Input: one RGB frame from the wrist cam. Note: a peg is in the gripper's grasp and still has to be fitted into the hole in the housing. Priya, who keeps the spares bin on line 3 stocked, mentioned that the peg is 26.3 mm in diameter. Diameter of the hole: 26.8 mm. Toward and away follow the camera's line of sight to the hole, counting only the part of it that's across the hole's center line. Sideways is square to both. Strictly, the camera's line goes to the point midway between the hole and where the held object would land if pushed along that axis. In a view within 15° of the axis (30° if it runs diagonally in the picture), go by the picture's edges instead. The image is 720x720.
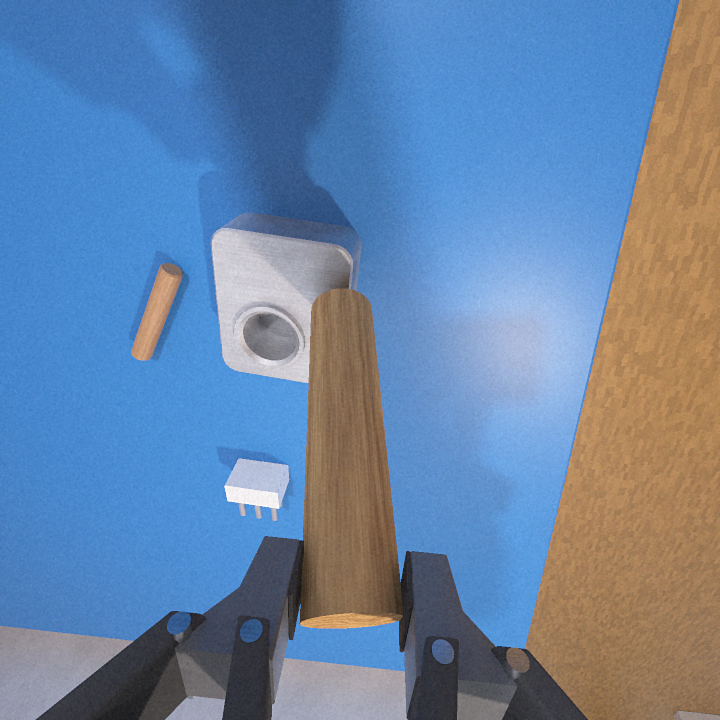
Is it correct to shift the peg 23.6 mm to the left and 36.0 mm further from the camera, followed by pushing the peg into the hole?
No. Swing the peg's rear end 17° to the left and 10° nearer to the camera, pivoting on its tip. Then make that move, and slide it straight in.
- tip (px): [341, 311]
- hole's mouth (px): [268, 339]
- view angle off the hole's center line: 37°
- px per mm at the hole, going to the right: 2.1
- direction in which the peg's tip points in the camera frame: [-0.05, -0.76, 0.64]
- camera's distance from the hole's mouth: 20.0 cm
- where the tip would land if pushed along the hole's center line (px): [344, 305]
